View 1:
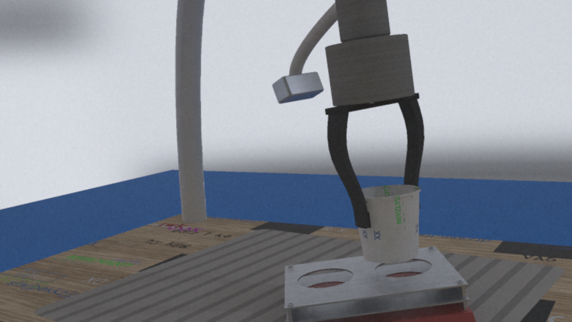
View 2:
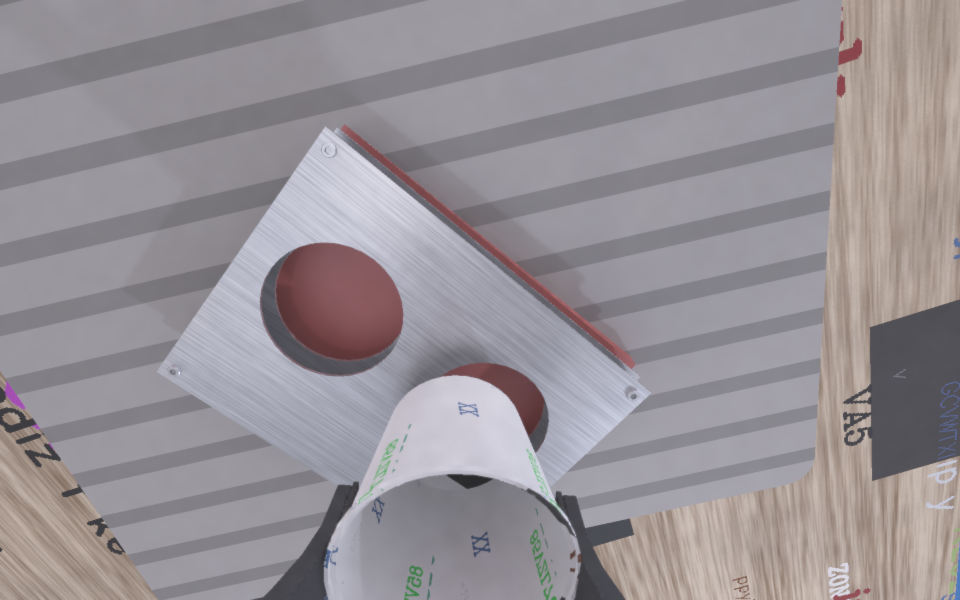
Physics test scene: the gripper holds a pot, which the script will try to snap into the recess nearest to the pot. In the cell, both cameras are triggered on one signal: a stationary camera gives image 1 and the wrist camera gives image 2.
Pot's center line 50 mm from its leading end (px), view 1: (386, 204)
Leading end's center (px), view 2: (455, 435)
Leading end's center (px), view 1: (391, 255)
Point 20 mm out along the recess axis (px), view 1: (400, 247)
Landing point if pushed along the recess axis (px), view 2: (457, 414)
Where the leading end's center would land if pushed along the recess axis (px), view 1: (392, 270)
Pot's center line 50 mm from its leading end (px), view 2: (454, 536)
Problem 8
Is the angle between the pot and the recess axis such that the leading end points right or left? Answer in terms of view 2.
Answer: Left
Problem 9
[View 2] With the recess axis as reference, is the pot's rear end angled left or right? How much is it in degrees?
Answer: Right, 2°
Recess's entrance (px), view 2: (483, 422)
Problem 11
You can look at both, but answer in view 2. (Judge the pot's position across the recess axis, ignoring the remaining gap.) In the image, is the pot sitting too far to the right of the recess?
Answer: No
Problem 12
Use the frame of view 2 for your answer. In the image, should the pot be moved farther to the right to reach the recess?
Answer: Yes
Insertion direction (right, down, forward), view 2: [0.00, -0.32, 0.95]
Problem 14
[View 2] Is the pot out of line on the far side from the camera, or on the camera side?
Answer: On the camera side, 3.3 mm.
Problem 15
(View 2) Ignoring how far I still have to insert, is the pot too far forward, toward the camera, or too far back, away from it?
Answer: It's too far forward.
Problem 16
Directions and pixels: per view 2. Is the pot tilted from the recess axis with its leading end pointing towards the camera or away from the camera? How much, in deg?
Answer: Away, 1°
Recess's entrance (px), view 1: (403, 267)
